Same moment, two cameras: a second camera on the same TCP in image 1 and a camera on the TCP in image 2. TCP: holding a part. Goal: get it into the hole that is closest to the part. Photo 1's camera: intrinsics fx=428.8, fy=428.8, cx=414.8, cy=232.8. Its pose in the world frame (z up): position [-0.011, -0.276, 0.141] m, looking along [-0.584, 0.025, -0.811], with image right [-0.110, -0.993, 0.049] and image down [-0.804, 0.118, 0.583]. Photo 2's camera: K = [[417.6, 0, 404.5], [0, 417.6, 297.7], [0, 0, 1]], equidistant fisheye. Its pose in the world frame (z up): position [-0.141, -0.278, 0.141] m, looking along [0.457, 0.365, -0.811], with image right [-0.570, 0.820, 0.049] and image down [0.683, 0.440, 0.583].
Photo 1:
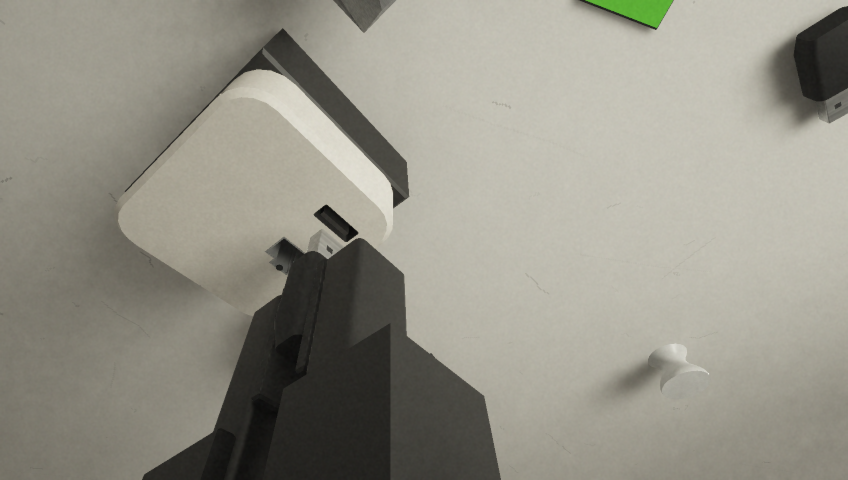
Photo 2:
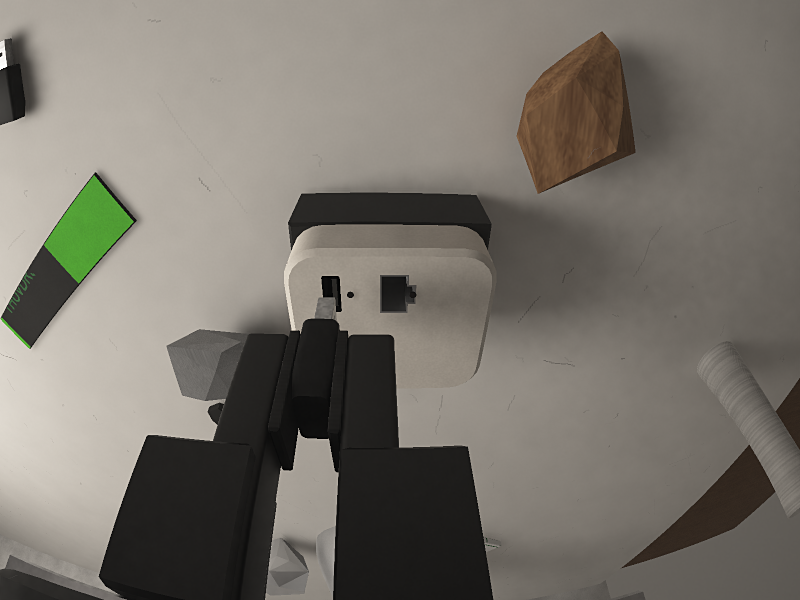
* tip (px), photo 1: (333, 246)
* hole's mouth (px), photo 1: (336, 224)
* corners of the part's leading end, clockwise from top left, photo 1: (309, 237), (322, 227), (356, 256), (343, 264)
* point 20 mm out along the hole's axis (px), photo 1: (328, 271)
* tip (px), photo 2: (328, 315)
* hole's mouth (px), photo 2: (331, 294)
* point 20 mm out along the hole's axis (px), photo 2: (324, 340)
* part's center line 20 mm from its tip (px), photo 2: (320, 367)
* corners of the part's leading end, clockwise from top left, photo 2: (318, 296), (335, 296), (338, 332), (322, 332)
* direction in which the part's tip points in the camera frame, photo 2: [-0.05, -0.58, 0.81]
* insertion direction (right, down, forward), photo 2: [-0.05, -0.58, 0.81]
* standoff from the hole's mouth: 10.0 mm
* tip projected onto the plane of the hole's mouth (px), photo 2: (331, 293)
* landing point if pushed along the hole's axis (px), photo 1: (337, 224)
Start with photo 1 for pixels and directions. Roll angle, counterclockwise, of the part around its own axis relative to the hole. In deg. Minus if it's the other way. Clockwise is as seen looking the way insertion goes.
0
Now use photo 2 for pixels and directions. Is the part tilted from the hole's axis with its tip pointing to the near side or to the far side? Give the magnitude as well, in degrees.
0°
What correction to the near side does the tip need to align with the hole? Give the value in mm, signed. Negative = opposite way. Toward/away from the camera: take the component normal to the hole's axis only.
-0.3
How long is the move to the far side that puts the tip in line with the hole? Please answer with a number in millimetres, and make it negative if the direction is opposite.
0.3
